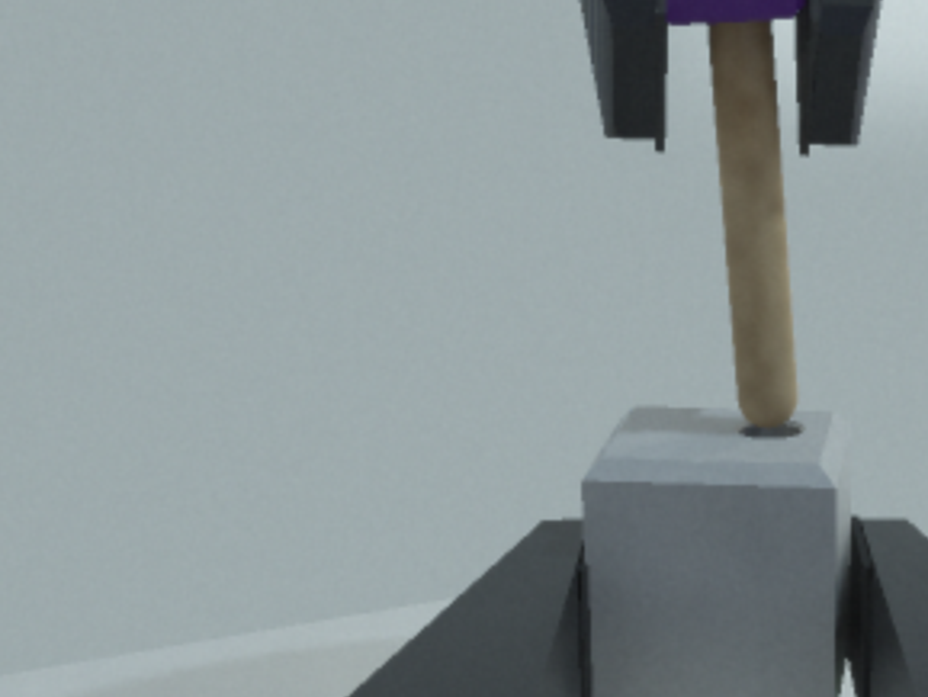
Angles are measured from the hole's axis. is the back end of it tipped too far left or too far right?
left
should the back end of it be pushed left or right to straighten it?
right
